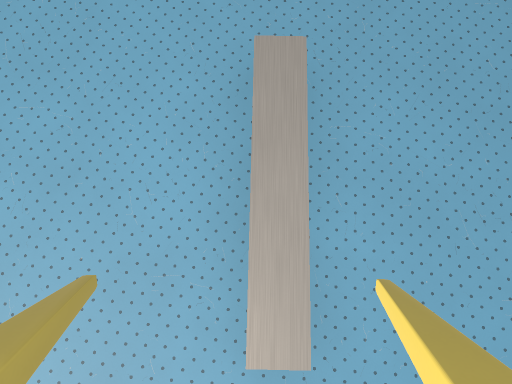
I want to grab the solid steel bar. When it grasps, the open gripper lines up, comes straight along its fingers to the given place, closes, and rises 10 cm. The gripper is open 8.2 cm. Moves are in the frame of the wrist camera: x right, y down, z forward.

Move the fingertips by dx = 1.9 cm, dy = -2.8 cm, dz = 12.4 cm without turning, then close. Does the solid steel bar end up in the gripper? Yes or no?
Yes

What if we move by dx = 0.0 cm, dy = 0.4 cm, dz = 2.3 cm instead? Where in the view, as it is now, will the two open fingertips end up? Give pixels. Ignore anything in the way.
(123, 276) and (355, 279)

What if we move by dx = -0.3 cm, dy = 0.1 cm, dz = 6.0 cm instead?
(144, 251) and (327, 254)

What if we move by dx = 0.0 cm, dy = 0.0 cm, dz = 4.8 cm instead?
(144, 254) and (340, 257)

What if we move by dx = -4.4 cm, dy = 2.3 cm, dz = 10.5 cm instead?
(95, 279) and (240, 281)

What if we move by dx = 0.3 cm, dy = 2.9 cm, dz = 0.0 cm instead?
(105, 378) and (384, 382)

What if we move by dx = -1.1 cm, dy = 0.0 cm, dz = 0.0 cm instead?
(59, 280) and (338, 284)
